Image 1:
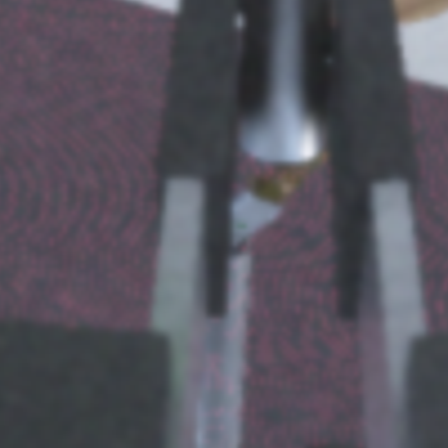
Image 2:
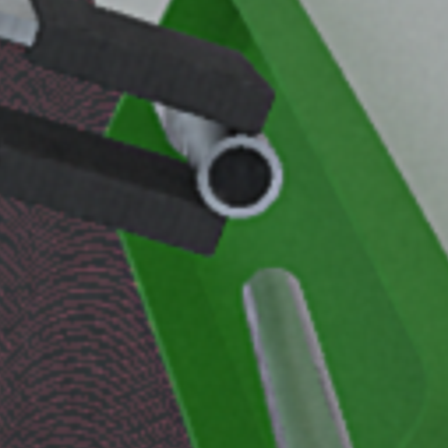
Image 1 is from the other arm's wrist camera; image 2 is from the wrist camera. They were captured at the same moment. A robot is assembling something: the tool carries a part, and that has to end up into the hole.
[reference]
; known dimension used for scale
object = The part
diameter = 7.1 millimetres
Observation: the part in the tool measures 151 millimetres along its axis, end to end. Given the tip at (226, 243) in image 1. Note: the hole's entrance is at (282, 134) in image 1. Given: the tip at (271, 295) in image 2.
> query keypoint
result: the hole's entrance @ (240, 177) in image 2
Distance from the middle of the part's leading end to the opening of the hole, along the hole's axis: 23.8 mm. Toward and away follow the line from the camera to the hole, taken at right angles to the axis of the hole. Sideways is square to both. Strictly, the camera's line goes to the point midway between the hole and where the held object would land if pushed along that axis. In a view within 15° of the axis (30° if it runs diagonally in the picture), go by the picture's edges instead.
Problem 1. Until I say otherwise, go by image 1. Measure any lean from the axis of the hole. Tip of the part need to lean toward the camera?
Yes

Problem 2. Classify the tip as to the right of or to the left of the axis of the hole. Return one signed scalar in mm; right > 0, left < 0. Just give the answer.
-7.2

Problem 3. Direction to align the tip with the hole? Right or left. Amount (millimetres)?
right, 7.2 mm

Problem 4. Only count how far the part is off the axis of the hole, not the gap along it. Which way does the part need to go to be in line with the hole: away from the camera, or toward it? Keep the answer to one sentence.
It needs to go toward the camera.

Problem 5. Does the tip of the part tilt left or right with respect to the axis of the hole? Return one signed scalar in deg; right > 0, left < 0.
2

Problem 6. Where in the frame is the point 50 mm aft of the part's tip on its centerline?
(217, 444)

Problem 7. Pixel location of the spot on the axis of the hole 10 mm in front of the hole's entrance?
(280, 191)

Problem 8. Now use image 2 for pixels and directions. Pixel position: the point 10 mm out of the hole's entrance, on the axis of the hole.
(251, 198)

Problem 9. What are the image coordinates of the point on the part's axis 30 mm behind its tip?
(301, 400)

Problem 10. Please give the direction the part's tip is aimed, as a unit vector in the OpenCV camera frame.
[0.05, -0.48, 0.88]

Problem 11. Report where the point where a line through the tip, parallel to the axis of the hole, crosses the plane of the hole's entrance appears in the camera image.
(244, 234)

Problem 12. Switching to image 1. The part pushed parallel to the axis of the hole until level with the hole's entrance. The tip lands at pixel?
(225, 117)

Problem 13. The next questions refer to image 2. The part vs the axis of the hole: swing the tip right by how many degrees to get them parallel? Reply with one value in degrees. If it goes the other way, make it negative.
-3

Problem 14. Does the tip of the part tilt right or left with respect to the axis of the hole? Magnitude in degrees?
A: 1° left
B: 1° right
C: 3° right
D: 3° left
C
